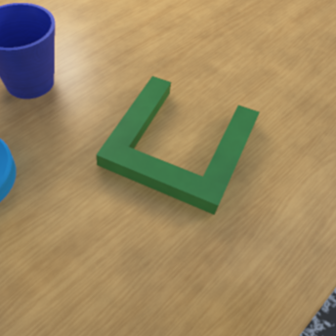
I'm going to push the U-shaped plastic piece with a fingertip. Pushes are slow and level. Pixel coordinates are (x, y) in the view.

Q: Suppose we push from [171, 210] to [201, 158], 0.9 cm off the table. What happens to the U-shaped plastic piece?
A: It slides, and turns counterclockwise by about 25° (seen from above).
